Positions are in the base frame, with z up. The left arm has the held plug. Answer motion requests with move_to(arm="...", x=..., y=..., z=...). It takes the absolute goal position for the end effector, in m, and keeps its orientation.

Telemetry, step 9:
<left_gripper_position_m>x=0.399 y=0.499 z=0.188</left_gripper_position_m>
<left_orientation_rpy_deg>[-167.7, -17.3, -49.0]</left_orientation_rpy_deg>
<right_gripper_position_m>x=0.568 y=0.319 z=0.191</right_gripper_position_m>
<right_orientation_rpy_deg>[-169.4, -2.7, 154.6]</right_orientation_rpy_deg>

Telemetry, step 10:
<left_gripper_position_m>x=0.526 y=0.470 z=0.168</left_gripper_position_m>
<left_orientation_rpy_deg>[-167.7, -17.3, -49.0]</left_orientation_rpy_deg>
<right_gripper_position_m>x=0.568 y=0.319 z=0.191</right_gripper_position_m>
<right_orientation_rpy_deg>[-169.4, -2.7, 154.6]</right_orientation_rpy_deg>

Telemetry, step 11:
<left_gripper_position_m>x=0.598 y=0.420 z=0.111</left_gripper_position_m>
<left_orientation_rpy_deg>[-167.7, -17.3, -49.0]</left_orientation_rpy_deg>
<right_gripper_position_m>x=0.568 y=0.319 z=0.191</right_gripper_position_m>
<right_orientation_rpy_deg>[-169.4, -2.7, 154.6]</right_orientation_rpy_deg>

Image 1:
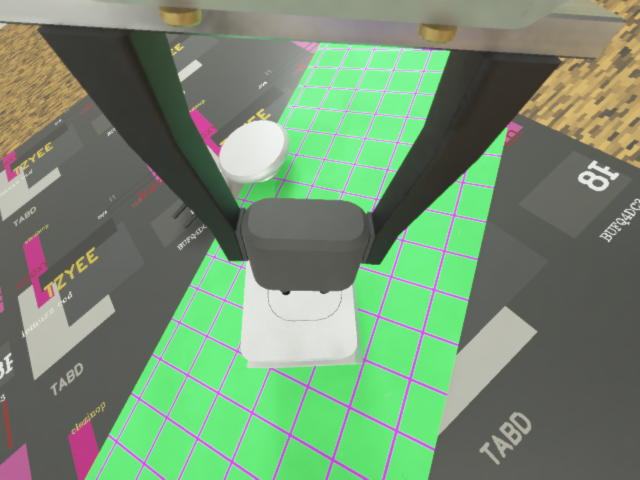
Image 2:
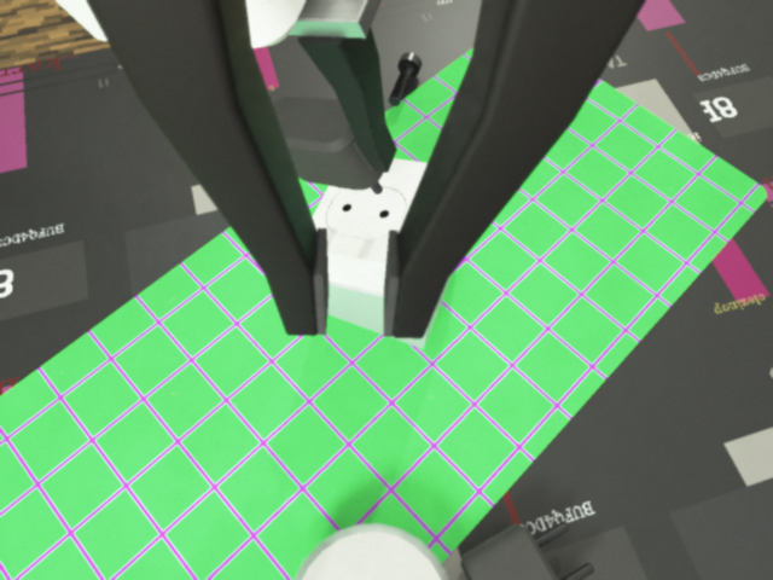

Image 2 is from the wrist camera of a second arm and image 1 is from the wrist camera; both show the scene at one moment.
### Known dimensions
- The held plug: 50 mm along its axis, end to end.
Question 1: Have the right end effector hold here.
move_to(arm="right", x=0.568, y=0.319, z=0.191)
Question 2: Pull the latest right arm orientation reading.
[-169.4, -2.7, 154.6]
